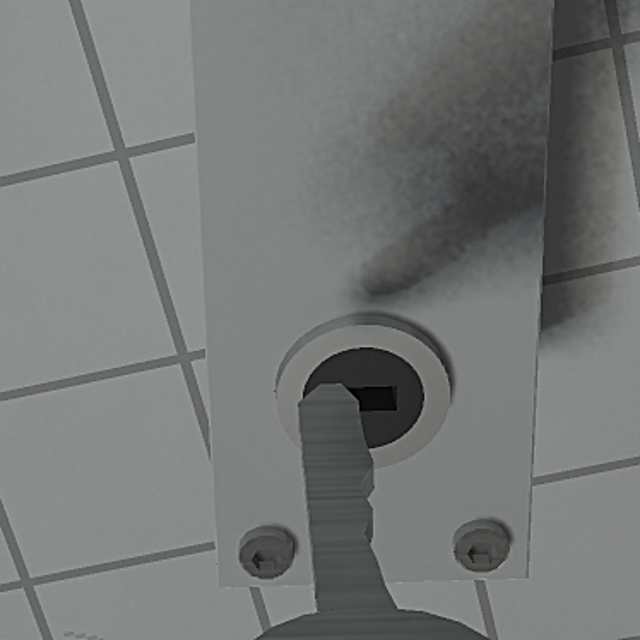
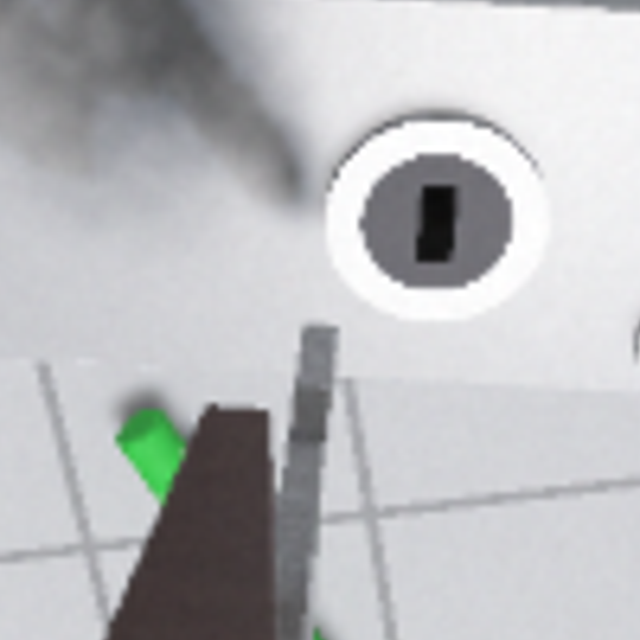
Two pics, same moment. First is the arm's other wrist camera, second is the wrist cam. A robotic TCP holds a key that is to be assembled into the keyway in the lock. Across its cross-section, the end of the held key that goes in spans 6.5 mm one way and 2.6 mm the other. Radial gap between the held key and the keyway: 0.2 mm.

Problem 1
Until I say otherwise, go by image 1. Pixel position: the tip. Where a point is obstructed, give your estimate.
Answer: (331, 396)
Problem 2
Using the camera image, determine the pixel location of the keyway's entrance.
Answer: (363, 399)
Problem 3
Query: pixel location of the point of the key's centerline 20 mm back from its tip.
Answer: (349, 531)
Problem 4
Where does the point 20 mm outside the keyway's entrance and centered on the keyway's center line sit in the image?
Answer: (384, 531)
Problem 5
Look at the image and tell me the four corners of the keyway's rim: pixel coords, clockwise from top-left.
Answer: (329, 388), (396, 385), (396, 410), (330, 412)
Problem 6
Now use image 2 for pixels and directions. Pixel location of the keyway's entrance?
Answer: (436, 223)
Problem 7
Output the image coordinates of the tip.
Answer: (321, 335)
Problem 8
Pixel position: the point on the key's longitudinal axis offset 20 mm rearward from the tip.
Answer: (302, 477)
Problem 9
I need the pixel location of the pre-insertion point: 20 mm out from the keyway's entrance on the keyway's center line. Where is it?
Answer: (445, 349)
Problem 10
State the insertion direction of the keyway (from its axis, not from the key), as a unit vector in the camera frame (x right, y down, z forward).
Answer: [0.01, -0.56, 0.83]
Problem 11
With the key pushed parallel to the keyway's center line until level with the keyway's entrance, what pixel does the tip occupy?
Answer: (323, 263)
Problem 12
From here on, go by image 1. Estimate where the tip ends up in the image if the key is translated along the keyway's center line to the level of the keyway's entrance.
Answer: (321, 326)
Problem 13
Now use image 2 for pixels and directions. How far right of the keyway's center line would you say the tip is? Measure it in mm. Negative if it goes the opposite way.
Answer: -9.2
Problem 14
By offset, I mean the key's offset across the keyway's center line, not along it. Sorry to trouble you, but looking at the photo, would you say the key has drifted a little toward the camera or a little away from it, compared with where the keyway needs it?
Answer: away
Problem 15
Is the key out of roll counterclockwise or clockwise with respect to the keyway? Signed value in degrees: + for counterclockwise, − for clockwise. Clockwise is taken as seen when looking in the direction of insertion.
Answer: 0
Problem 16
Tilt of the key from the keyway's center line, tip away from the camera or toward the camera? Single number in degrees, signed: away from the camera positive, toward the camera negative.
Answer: 0
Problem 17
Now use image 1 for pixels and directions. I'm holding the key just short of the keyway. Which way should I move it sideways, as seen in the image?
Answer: Right.
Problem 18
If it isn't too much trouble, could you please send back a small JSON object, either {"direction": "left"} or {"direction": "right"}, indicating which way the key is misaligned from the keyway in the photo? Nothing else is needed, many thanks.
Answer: {"direction": "left"}
